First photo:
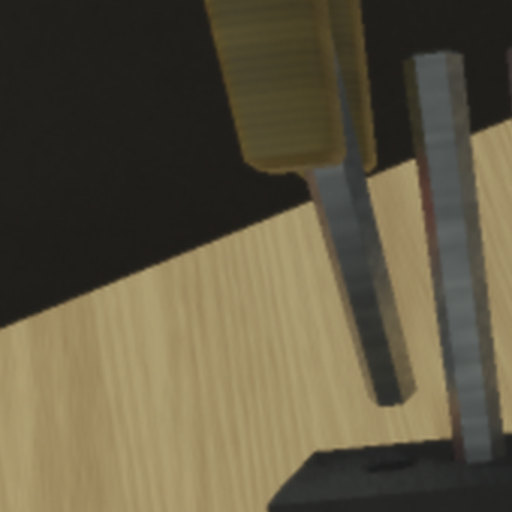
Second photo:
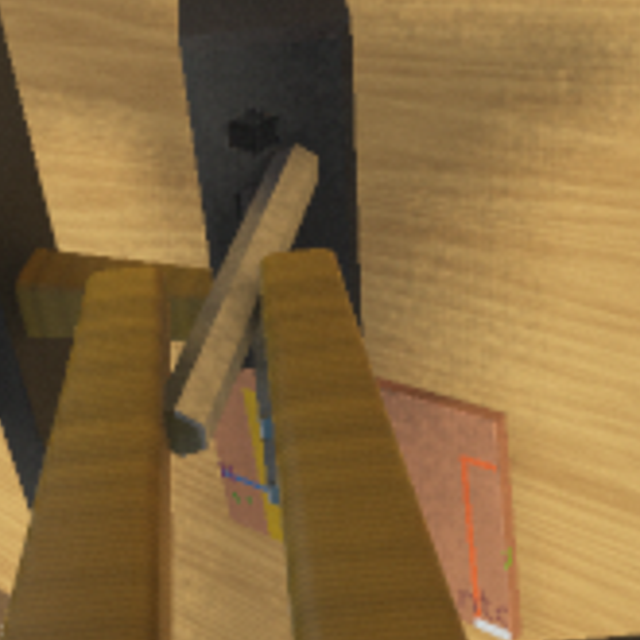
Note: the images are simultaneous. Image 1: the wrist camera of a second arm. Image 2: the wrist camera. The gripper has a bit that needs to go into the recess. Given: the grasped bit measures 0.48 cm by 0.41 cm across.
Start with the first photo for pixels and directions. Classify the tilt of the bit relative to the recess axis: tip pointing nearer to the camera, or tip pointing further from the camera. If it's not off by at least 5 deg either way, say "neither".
Further
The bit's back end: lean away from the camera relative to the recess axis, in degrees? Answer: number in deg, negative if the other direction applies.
-17
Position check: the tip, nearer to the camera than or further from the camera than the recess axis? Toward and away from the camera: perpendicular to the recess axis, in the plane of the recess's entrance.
Further
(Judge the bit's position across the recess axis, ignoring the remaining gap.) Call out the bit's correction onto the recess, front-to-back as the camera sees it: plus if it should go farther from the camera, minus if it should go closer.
-4 mm
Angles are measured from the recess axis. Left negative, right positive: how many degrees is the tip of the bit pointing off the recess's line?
6°
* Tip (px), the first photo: [393, 397]
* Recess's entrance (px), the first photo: [391, 463]
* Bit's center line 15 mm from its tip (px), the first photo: [351, 237]
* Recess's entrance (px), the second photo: [254, 133]
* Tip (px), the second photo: [297, 164]
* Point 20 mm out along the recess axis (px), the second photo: [267, 256]
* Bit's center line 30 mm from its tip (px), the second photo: [209, 364]
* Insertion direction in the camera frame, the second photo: [-0.04, -0.67, 0.74]
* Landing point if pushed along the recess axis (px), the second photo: [293, 134]
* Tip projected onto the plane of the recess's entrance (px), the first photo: [402, 453]
